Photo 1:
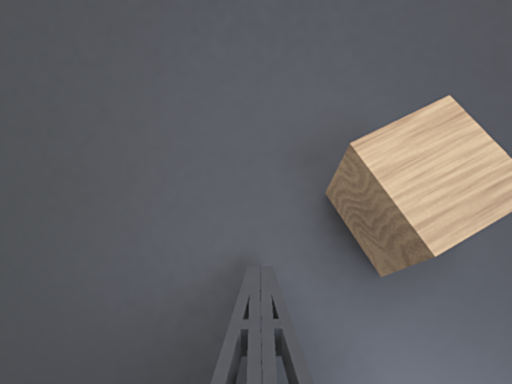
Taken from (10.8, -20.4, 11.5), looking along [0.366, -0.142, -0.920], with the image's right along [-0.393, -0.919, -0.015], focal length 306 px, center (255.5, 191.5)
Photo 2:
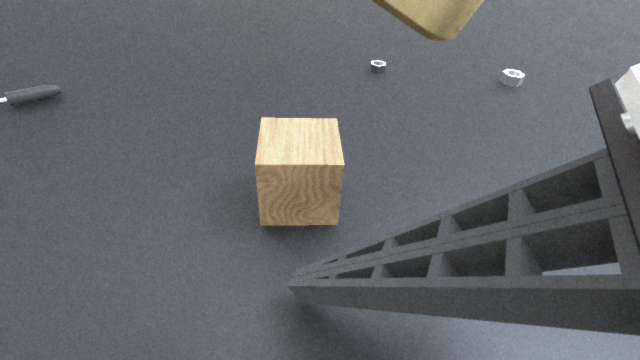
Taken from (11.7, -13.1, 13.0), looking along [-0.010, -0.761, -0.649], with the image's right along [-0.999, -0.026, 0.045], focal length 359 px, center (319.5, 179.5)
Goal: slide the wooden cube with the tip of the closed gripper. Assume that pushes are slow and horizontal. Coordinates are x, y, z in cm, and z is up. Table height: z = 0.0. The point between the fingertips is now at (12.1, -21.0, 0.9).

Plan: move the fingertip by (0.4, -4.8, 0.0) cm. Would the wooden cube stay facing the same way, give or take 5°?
Yes.

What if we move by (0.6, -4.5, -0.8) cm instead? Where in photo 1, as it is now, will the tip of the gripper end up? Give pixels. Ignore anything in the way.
(360, 218)
